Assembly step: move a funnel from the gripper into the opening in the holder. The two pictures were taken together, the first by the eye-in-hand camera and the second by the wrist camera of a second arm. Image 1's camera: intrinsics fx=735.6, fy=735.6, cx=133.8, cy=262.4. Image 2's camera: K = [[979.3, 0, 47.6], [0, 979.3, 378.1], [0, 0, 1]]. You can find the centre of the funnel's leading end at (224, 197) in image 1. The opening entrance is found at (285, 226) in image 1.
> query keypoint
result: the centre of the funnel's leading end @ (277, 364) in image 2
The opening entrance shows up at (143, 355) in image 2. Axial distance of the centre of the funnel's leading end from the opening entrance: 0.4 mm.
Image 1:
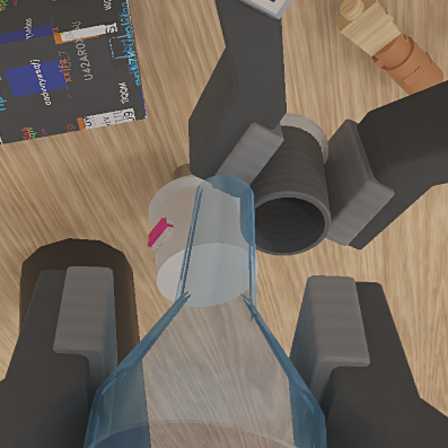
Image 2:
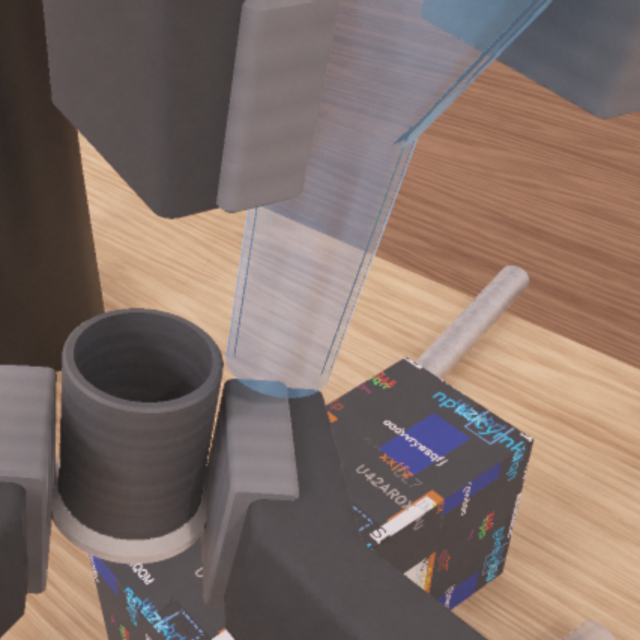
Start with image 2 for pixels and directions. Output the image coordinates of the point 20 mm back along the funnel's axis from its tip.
(316, 209)
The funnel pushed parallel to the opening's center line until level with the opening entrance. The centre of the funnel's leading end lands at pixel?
(276, 367)
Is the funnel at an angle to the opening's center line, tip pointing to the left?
yes
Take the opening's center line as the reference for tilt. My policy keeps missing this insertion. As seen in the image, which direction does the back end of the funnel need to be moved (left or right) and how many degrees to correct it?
Left, 1.6 degrees
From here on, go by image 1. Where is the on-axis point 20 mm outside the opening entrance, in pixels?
(290, 299)
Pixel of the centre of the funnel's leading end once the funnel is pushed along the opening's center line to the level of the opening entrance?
(224, 195)
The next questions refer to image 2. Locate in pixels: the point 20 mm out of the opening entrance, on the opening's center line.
(158, 204)
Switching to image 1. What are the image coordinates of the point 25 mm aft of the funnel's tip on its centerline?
(216, 292)
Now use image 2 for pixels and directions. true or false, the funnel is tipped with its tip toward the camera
true
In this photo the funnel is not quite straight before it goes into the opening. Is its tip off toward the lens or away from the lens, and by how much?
Toward the lens, 2.4°
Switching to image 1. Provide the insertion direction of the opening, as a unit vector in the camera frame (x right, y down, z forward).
[0.09, -0.73, 0.68]
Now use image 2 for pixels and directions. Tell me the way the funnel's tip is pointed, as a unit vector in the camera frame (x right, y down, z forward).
[-0.05, 0.77, 0.64]
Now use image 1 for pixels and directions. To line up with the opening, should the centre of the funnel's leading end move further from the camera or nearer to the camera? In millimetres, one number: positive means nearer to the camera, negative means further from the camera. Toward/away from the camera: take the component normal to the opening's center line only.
-9.3
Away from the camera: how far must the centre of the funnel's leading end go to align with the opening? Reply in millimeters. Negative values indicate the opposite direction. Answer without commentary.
9.3
